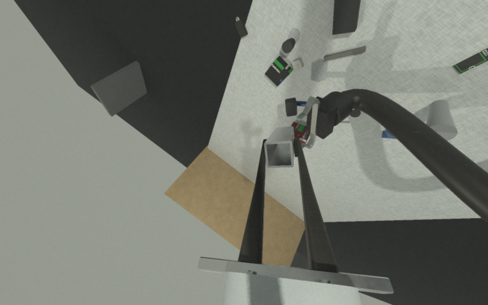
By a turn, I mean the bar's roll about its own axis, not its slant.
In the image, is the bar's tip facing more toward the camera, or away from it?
away
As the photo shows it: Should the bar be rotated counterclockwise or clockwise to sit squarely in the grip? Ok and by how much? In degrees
clockwise, 6°
